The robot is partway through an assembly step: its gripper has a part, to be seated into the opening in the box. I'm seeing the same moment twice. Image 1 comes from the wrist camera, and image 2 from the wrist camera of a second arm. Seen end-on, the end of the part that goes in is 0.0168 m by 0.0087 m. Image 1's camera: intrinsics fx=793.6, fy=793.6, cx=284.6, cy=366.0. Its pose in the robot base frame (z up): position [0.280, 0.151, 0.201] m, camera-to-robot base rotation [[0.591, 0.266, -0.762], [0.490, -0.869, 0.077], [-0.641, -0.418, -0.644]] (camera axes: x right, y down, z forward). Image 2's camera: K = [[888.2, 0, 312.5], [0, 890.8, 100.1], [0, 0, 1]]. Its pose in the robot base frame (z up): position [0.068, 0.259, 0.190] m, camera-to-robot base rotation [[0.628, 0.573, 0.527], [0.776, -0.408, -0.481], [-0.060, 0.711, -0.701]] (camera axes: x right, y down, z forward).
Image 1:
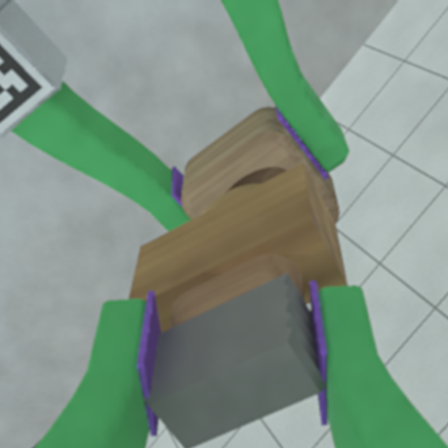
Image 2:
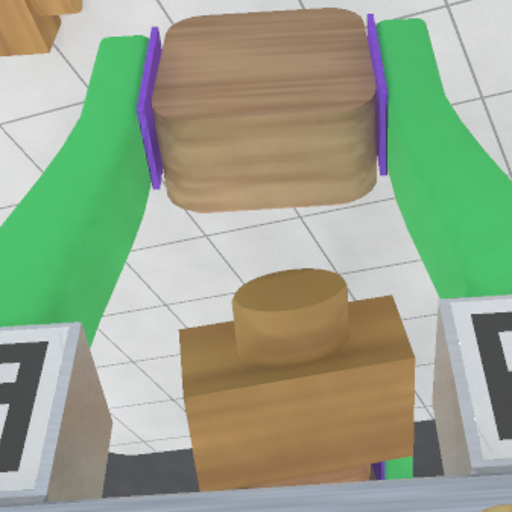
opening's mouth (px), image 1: (254, 197)
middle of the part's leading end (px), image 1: (238, 209)
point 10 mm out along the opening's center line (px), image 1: (255, 219)
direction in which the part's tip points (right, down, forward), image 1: [-0.04, -0.60, 0.80]
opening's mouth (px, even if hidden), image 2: (278, 170)
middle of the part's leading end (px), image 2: (289, 289)
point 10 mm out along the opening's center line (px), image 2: (283, 225)
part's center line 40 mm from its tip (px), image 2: (303, 468)
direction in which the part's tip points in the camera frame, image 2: [-0.05, -0.85, -0.52]
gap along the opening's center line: 16.3 mm
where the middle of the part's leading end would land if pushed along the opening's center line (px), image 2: (282, 200)
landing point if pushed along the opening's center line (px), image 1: (237, 173)

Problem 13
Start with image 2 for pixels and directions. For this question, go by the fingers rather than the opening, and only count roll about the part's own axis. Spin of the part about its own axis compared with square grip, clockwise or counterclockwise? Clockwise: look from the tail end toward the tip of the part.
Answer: counterclockwise

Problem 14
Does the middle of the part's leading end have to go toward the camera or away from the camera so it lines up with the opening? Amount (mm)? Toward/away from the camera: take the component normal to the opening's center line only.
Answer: away, 6.5 mm

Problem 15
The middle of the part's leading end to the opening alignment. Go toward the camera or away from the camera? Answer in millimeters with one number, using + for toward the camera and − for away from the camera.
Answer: -6.5

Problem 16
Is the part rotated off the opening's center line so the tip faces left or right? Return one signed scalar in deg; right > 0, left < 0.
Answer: 0

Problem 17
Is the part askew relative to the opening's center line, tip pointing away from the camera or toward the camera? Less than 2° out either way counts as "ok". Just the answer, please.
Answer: ok

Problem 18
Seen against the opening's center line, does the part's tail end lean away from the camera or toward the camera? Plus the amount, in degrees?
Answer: toward, 1°

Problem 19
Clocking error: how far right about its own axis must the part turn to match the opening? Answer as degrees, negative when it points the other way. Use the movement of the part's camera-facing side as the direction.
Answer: -8

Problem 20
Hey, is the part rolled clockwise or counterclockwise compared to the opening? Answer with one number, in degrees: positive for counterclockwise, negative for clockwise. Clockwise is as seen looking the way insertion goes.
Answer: -8

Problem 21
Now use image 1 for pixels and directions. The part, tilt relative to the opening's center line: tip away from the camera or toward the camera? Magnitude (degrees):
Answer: away, 1°
